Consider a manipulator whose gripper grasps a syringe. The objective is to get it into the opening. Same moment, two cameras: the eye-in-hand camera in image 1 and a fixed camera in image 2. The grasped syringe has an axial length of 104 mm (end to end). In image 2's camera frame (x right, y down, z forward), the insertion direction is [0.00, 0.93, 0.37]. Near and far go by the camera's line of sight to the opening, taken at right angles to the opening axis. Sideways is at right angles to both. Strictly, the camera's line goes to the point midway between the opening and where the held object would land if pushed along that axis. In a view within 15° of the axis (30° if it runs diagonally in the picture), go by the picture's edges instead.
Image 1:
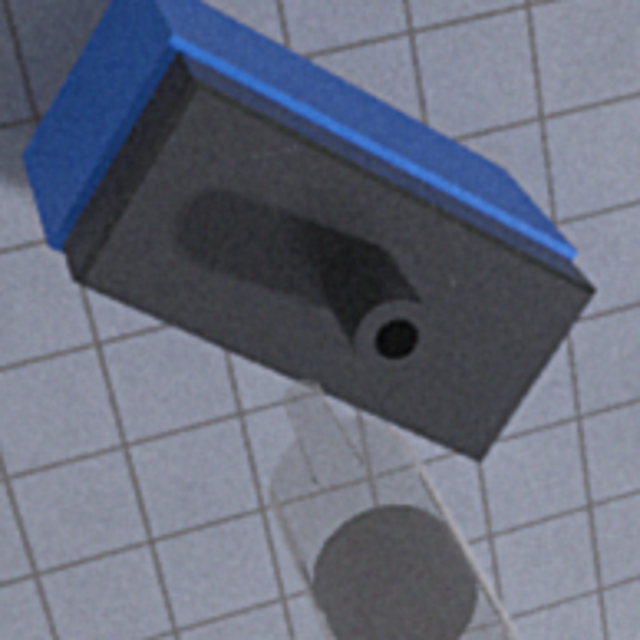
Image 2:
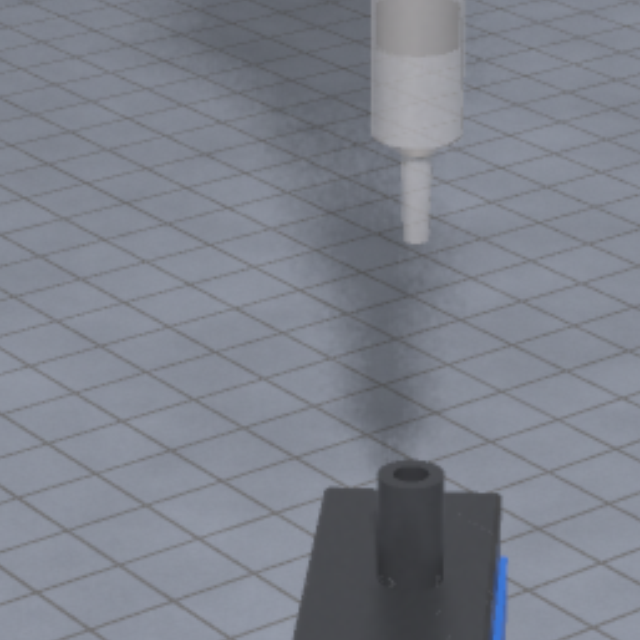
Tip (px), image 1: (302, 397)
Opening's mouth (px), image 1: (396, 339)
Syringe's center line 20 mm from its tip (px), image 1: (352, 499)
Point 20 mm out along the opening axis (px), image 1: (445, 419)
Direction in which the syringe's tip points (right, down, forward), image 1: [-0.34, -0.44, 0.83]
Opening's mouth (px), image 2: (411, 474)
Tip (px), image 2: (416, 239)
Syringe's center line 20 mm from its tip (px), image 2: (417, 116)
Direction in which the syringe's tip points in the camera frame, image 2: [0.00, 0.93, 0.37]
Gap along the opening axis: 30.1 mm
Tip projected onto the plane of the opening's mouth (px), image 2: (414, 416)
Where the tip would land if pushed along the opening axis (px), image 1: (241, 273)

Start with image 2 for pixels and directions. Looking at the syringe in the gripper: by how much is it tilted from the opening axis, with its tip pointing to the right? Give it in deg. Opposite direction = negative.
0

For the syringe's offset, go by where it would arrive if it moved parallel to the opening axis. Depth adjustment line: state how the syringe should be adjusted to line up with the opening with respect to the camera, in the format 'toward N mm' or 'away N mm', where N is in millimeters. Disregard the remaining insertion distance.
toward 21.0 mm

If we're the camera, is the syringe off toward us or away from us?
away from us
